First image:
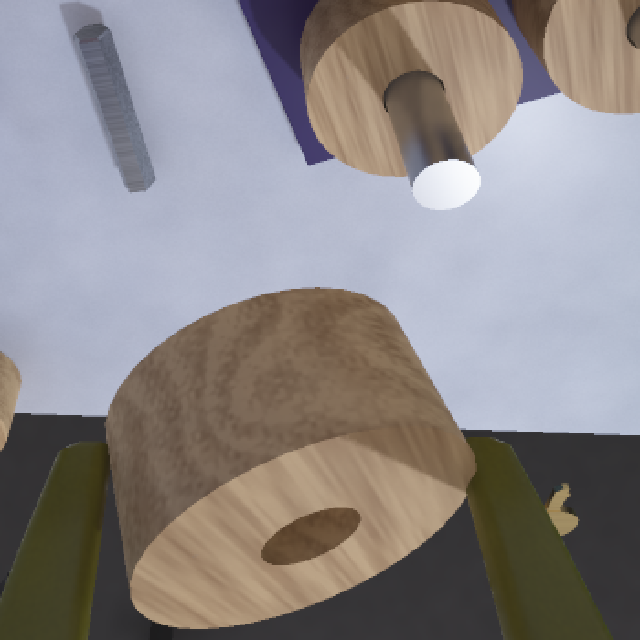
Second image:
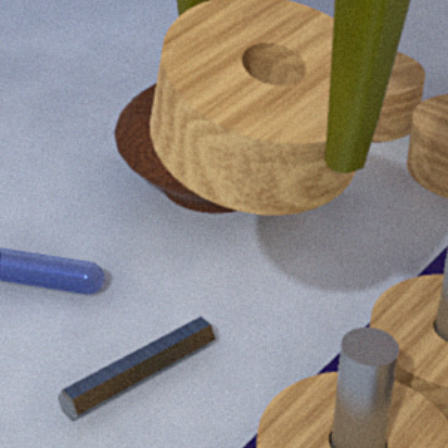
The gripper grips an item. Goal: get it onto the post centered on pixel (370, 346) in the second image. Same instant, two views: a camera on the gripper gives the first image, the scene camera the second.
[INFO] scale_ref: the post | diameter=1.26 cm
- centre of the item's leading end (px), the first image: x=261, y=393
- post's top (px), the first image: x=446, y=185
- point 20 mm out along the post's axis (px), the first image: x=475, y=267
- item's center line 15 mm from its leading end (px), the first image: x=295, y=490
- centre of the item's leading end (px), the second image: x=255, y=136
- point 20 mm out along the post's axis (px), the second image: x=379, y=273
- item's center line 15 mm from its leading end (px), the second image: x=268, y=86
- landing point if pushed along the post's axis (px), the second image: x=248, y=270
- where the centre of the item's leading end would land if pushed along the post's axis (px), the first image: x=254, y=219

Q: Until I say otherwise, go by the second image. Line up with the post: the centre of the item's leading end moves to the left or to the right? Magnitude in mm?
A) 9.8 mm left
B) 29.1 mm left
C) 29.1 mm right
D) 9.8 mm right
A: C

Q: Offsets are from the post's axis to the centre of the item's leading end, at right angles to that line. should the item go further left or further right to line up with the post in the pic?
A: further right

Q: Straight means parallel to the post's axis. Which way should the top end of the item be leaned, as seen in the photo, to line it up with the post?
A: Left

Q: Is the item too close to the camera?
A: No.

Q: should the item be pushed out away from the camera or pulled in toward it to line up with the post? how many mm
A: pulled in toward the camera, 22.9 mm

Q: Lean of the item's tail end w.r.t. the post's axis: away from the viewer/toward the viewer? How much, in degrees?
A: 13° toward
